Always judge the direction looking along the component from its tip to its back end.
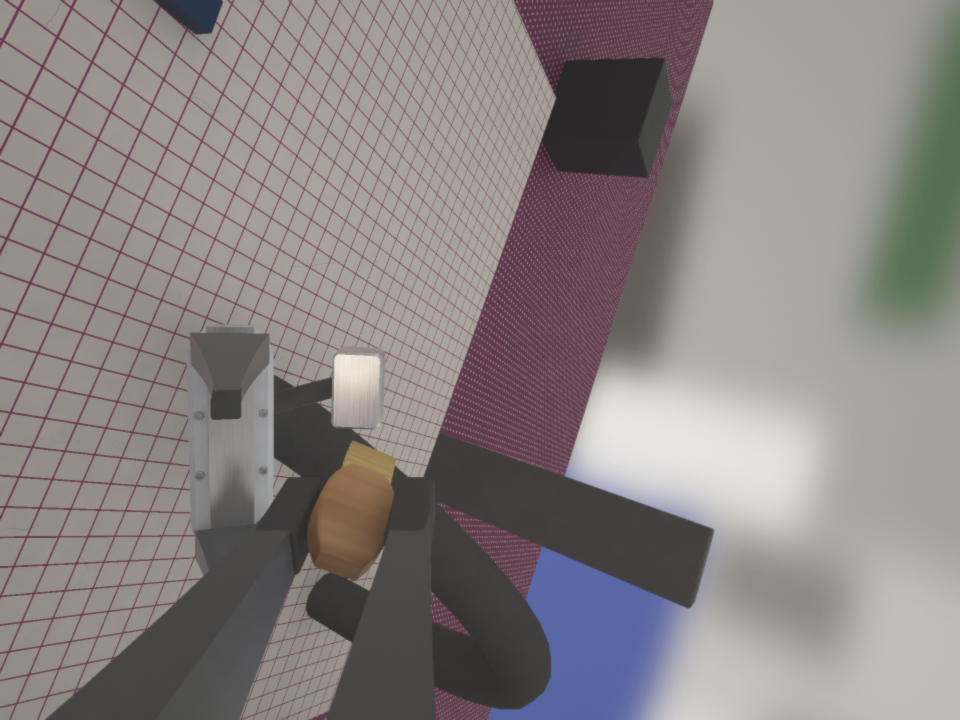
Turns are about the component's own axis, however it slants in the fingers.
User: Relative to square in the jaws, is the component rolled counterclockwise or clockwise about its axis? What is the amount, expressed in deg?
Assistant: Counterclockwise, 27°
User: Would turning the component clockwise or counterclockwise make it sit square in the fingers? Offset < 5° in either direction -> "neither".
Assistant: Clockwise
